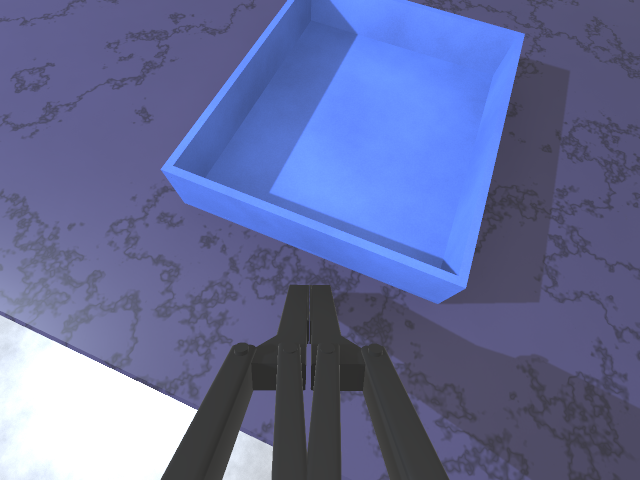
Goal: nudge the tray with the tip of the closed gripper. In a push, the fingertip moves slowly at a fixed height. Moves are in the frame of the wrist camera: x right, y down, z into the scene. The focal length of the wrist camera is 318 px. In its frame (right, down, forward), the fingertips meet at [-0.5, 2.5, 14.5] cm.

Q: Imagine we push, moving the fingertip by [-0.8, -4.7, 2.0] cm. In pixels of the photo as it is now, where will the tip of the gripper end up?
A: [295, 198]

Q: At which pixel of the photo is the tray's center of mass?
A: [361, 122]

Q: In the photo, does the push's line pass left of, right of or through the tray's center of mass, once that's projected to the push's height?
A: Left of it

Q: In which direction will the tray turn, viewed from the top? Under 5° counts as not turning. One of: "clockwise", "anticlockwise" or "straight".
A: clockwise

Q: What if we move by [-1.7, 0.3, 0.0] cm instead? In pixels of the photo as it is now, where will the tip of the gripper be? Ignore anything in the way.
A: [272, 301]

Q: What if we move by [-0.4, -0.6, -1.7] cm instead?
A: [299, 288]

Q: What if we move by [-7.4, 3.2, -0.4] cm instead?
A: [143, 368]
